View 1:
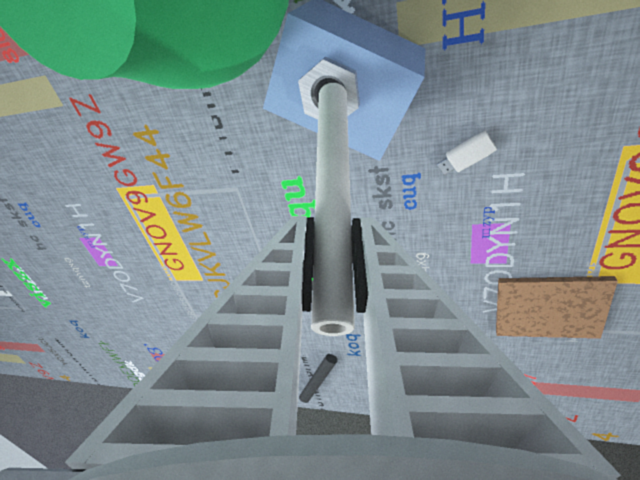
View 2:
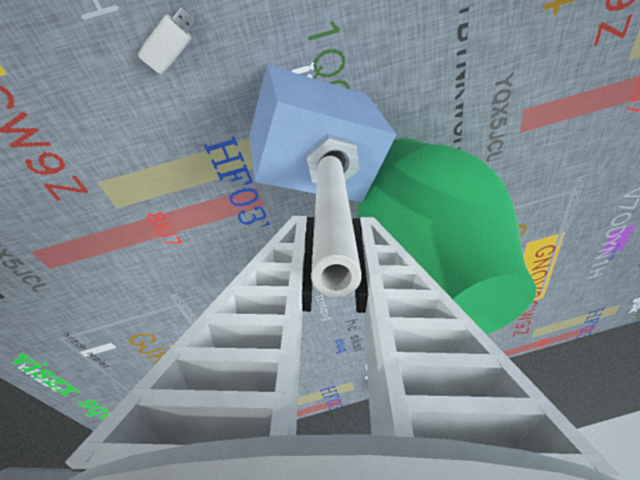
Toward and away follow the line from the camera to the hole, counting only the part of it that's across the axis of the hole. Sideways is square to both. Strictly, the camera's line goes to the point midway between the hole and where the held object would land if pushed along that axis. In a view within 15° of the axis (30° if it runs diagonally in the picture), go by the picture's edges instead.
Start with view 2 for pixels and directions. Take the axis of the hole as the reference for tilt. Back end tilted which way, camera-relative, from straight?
Toward the camera.
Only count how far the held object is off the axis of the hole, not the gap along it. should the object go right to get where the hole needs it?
yes
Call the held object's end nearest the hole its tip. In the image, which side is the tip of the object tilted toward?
Right
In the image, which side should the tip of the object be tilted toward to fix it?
Left
